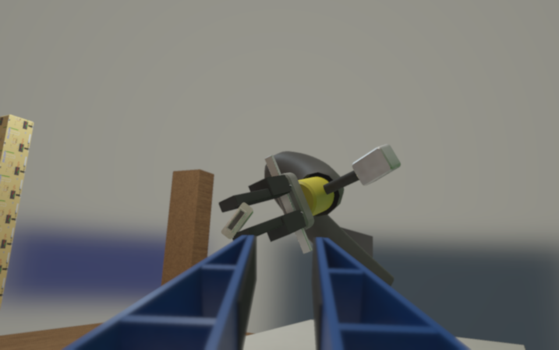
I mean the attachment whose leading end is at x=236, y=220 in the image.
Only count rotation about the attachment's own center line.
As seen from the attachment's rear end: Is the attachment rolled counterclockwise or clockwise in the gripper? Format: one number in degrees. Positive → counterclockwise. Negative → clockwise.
-31
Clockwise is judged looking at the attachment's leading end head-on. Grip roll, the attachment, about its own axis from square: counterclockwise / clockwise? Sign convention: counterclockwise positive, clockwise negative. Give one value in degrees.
31
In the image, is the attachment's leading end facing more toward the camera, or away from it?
toward
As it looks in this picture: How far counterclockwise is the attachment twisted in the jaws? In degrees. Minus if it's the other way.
31
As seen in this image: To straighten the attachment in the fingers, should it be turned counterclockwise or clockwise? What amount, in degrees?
31 degrees clockwise
